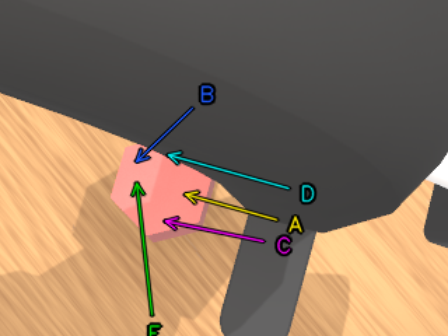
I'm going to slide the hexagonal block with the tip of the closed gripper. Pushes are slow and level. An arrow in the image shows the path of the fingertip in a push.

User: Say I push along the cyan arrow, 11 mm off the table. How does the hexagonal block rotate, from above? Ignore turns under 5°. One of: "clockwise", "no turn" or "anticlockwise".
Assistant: anticlockwise
